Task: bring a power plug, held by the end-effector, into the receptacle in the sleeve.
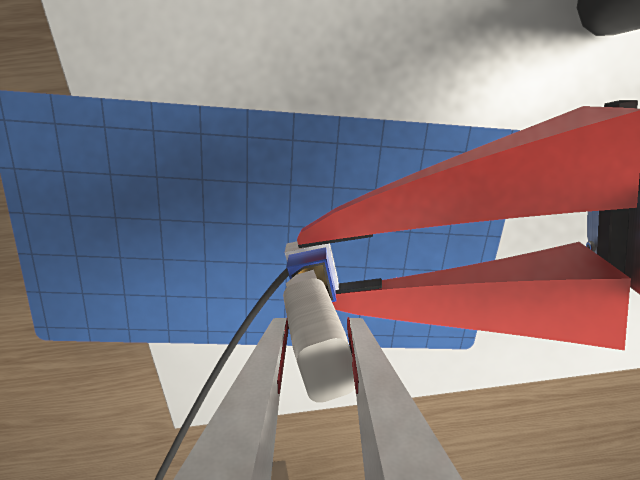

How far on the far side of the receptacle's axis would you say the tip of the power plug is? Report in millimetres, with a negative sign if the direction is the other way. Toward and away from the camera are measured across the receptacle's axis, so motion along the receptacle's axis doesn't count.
2
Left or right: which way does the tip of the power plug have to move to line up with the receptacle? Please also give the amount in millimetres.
3 mm right
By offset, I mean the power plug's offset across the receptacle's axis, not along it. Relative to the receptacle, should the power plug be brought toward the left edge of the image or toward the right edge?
It should be brought toward the right edge.
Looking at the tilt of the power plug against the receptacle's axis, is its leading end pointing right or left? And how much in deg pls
10° left
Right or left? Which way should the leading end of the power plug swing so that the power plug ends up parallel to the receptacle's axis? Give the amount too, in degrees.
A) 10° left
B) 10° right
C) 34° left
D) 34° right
B
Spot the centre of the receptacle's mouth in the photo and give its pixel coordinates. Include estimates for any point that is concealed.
(311, 284)
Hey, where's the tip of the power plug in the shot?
(303, 290)
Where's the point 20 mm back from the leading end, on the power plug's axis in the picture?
(311, 317)
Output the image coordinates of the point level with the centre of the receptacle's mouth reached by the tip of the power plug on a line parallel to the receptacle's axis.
(303, 287)
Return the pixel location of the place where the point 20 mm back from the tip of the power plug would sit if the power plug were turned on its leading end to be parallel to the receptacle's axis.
(301, 317)
